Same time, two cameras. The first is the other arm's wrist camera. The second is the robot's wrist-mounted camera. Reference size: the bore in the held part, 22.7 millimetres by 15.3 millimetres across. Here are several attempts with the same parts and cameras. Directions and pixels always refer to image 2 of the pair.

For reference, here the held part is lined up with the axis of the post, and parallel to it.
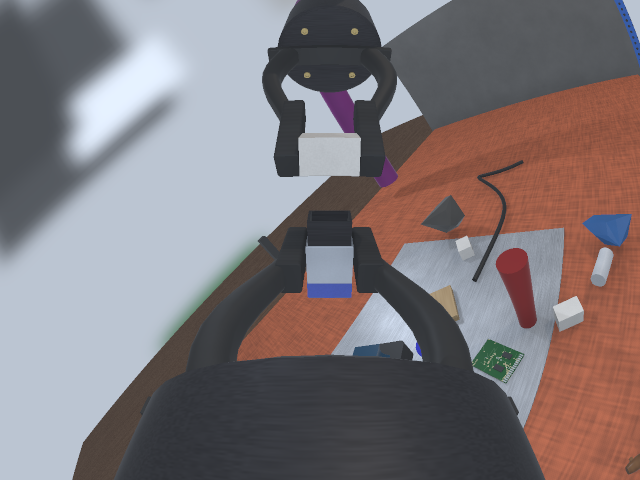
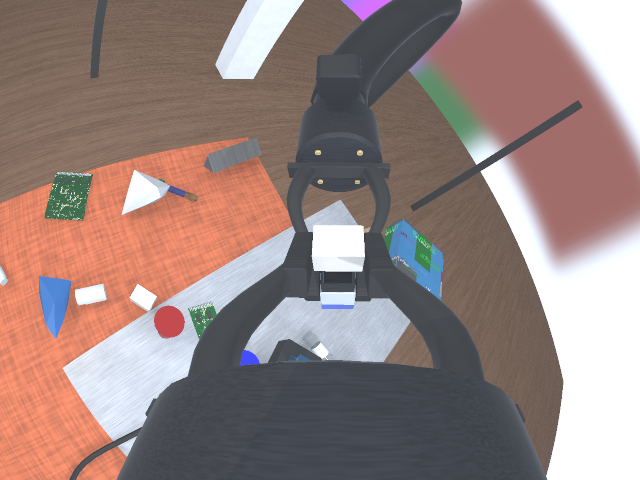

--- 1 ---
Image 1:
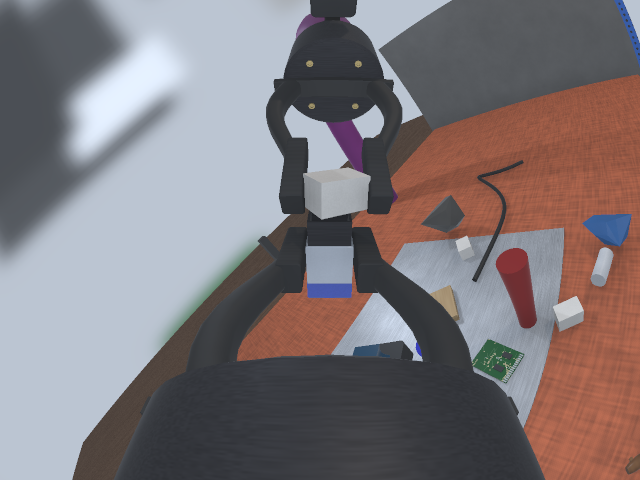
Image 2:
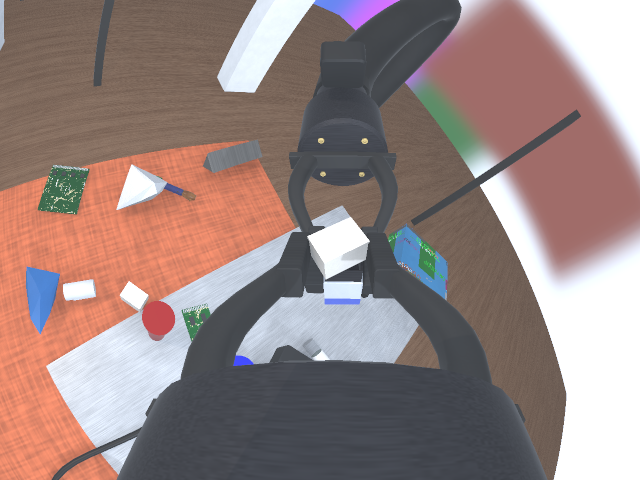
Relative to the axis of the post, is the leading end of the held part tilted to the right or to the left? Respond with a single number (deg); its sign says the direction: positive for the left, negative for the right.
-1
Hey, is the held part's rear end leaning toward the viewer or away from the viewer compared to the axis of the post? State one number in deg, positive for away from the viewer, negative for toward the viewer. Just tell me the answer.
0
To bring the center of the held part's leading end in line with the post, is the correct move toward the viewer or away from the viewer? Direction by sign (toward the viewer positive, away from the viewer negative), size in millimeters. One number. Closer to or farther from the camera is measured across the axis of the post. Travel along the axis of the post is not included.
-0.3
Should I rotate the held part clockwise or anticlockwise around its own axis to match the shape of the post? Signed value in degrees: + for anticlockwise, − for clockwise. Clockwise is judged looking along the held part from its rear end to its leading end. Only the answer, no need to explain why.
-30
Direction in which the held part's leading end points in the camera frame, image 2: [0.03, 0.58, 0.81]

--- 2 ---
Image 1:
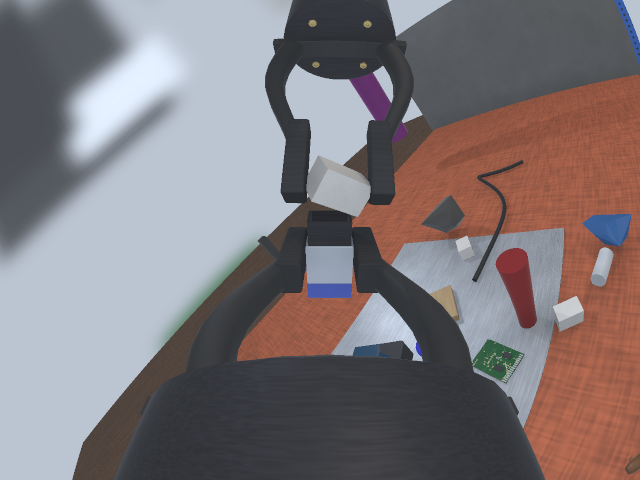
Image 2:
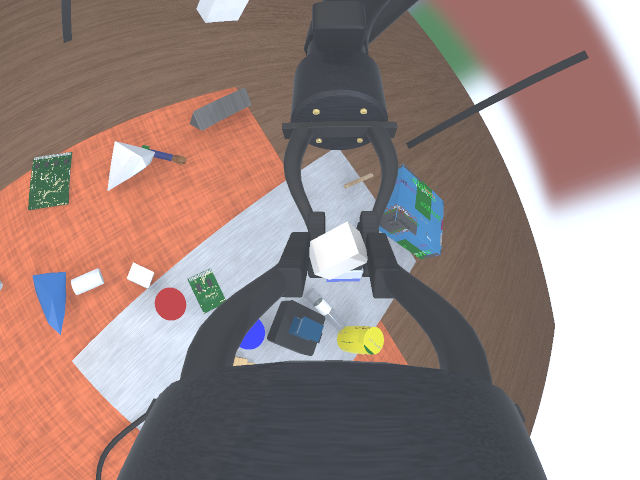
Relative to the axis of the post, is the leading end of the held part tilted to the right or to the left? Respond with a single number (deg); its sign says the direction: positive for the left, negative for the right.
-27
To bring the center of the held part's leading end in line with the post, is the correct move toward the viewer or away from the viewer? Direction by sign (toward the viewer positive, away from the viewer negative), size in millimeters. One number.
-3.1
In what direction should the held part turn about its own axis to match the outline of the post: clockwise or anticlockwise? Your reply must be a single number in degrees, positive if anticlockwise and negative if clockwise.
-17
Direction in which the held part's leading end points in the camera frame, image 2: [0.47, 0.28, 0.83]

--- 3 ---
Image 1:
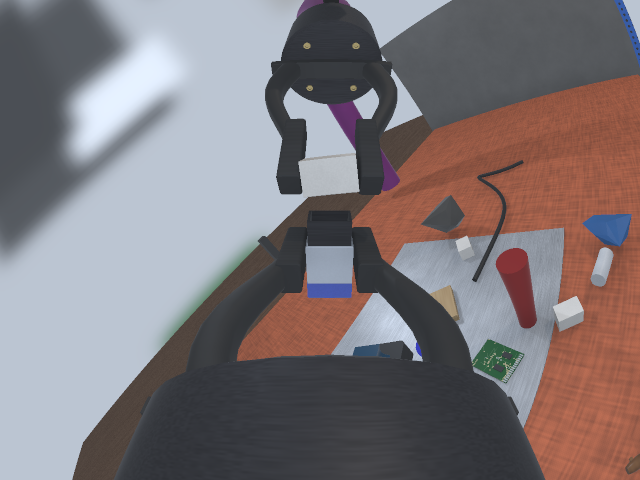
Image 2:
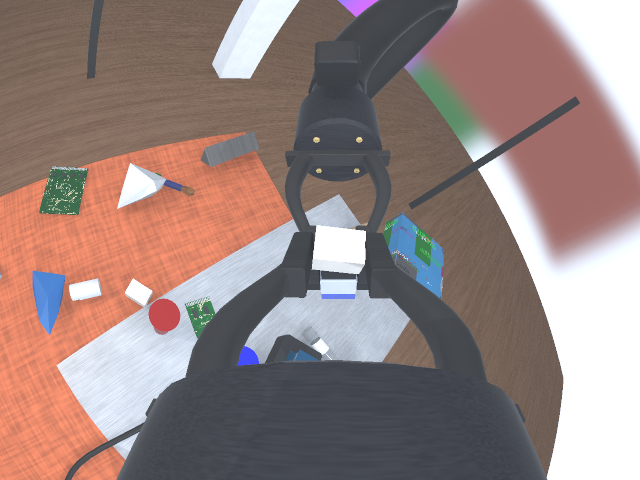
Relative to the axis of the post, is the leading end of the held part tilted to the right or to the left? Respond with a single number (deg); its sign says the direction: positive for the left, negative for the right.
7
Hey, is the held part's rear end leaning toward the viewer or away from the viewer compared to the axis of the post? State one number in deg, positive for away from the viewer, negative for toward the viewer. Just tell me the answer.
-8
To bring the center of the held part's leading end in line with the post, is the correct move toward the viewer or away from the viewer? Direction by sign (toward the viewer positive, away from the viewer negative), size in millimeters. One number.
-3.7
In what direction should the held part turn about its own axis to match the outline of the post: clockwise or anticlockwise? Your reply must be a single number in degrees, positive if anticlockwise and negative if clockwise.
4
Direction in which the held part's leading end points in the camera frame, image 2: [-0.09, 0.41, 0.91]
